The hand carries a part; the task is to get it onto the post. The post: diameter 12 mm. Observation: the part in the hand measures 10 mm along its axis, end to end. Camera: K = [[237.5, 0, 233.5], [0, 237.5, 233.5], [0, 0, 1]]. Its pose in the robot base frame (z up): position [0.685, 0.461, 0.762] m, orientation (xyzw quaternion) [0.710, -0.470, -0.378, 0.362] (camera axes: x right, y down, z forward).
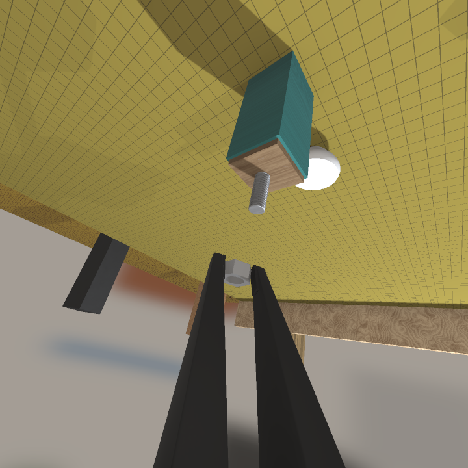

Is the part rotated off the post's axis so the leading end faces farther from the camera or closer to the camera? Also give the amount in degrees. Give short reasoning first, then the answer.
If it were straight, the part would be seen about 71° from end-on
It's seen about 64° from end-on
Its rear end leans 71 - 64 = 7° closer to the camera, so its leading end points farther from the camera
Final answer: 7° farther
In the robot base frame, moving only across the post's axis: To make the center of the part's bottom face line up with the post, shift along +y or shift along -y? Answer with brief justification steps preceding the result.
Move right ≈ 5.7 mm, along [0.24, -0.97, 0.00]
Move farther from the camera ≈ -15.5 mm, along [-0.97, -0.24, 0.00]
y: 5.7 × -0.97 + -15.5 × -0.24 = -1.8 mm
Final answer: -y
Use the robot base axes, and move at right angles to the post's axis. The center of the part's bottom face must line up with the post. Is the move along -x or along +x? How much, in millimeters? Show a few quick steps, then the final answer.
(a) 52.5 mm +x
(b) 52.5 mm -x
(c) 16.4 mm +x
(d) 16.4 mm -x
Move right ≈ 5.7 mm, along [0.24, -0.97, 0.00]
Move farther from the camera ≈ -15.5 mm, along [-0.97, -0.24, 0.00]
x: 5.7 × 0.24 + -15.5 × -0.97 = 16.4 mm
Final answer: c
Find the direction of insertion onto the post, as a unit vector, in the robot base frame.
[0.00, 0.00, -1.00]
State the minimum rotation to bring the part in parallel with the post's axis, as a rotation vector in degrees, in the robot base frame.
[0, -7, 0]
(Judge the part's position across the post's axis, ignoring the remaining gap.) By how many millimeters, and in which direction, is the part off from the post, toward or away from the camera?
15.5 mm away from the camera
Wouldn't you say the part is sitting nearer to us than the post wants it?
No
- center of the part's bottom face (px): (237, 266)
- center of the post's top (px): (256, 210)
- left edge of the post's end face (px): (248, 208)
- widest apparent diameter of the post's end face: 16 px
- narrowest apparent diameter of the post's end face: 9 px
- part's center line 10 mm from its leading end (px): (234, 280)
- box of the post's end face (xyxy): [248, 205, 264, 214]
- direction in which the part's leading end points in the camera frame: [0.16, -0.82, 0.55]
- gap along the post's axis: 38.3 mm
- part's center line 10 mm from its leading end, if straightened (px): (234, 280)
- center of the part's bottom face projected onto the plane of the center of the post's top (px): (246, 219)
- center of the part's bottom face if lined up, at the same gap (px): (247, 260)
